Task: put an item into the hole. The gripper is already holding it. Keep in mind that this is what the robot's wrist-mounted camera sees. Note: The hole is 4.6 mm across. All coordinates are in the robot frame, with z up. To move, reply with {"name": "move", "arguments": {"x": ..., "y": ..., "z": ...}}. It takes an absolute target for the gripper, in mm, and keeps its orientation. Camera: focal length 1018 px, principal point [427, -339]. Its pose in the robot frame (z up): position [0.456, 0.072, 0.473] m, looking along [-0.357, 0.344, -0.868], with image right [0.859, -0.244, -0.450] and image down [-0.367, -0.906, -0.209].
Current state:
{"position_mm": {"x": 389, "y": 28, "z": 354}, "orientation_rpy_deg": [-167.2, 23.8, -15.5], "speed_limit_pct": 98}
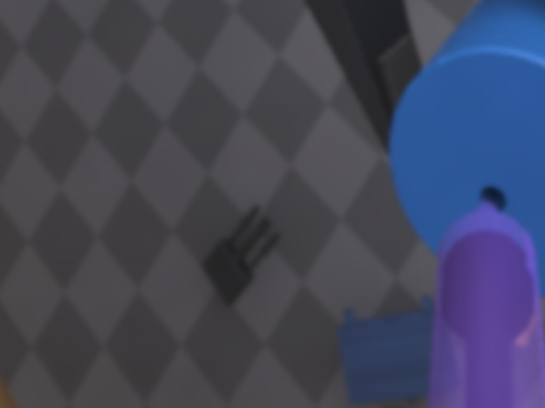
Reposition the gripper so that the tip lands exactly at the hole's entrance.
{"name": "move", "arguments": {"x": 389, "y": 29, "z": 350}}
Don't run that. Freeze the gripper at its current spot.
{"name": "move", "arguments": {"x": 389, "y": 28, "z": 354}}
